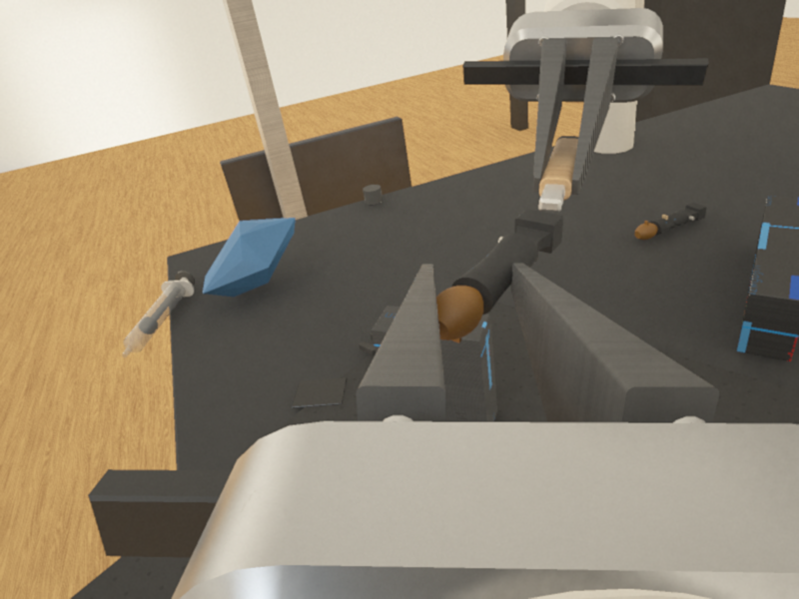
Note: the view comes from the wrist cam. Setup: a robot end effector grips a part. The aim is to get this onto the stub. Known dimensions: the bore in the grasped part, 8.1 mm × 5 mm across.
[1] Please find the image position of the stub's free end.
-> (549, 206)
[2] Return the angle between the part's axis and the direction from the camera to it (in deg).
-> 33°
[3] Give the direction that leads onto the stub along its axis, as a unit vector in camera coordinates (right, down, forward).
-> [0.32, -0.45, 0.83]
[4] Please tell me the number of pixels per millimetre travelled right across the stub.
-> 2.9
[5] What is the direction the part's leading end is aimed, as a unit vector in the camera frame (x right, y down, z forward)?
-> [0.58, -0.49, 0.66]
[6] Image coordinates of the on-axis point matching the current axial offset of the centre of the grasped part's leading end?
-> (543, 225)
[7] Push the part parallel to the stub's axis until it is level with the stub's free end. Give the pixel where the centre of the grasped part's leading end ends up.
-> (549, 206)
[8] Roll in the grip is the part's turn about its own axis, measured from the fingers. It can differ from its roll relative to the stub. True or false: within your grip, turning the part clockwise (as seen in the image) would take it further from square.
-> False
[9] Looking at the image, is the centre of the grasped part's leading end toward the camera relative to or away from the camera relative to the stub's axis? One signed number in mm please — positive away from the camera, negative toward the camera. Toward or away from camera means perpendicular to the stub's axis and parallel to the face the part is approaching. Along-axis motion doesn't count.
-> 0
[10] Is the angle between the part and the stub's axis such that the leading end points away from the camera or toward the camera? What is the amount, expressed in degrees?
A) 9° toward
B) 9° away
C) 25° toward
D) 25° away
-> A
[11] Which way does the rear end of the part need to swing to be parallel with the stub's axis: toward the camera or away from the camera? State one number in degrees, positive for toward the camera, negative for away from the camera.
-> +9
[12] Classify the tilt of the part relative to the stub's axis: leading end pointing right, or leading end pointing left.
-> right
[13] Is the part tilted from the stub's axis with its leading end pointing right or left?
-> right
